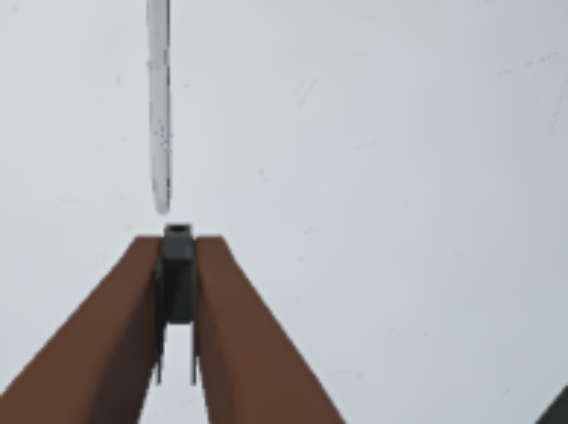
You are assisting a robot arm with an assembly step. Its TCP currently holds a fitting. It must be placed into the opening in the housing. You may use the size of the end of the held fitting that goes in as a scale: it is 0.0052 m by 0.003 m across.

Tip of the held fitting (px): (161, 209)
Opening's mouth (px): (178, 228)
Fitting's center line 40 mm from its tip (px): (158, 42)
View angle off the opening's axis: 73 degrees
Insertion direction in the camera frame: [0.00, 0.95, 0.32]
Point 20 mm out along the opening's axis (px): (177, 145)
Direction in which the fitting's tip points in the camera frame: [-0.01, 0.83, 0.56]
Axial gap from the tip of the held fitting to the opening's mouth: 5 mm
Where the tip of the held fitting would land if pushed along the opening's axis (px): (162, 229)
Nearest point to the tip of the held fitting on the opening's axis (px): (178, 208)
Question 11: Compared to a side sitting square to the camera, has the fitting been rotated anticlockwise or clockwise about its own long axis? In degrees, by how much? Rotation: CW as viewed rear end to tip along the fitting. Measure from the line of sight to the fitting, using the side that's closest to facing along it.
Can't tell exactly from this view: probably between 36 degrees clockwise and 26 degrees anticlockwise. I'd look again from closer, or from another side.
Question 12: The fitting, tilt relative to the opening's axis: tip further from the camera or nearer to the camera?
Further
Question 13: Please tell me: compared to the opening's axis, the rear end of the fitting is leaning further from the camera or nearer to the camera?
Nearer
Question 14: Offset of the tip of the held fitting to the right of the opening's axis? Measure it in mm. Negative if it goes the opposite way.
-4
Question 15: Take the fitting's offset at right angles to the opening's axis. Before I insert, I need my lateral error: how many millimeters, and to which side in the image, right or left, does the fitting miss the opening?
4 mm, left
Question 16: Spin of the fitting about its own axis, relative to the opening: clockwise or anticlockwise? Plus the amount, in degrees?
Hard to tell from this view: somewhere between 7 degrees anticlockwise and 69 degrees anticlockwise. I'd look again from closer, or from another side.
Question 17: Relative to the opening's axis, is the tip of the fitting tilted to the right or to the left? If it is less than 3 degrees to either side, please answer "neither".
neither
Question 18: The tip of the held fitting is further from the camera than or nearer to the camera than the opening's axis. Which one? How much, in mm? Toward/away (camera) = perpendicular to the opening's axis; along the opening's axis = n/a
Hard to tell from this view: somewhere between 9 mm nearer and 1 mm further. I'd look again from closer, or from another side.
